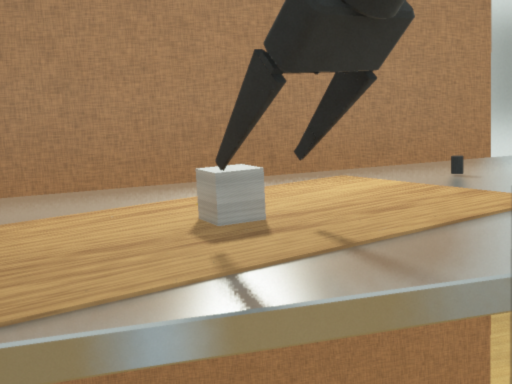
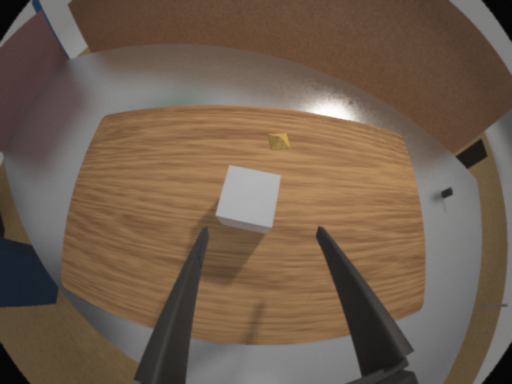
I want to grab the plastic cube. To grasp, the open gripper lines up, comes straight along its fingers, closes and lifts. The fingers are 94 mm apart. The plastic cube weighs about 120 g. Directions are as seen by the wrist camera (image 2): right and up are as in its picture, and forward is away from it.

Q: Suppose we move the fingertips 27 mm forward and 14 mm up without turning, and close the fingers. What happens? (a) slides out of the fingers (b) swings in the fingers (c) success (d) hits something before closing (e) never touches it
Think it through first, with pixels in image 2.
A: Open fingertips: (214, 212) and (308, 212)
Their height above the table: 38 mm
Way in: clear.
The fingers overlap it by 20 mm from their tips.
Width at the pads: 51 mm
Once gripped, the pads press on it head-on.
Weight: about 120 g
Center of mass: (249, 202)
The pads can hold that.
Answer: c

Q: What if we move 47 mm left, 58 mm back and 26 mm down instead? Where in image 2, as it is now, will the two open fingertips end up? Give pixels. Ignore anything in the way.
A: (125, 281) and (266, 295)

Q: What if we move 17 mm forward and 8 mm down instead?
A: (213, 237) and (310, 235)

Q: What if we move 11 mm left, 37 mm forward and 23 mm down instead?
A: (207, 245) and (295, 244)

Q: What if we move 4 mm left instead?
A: (203, 232) and (312, 231)

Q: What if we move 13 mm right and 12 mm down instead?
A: (223, 246) and (329, 243)

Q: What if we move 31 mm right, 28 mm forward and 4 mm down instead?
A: (246, 230) and (334, 227)
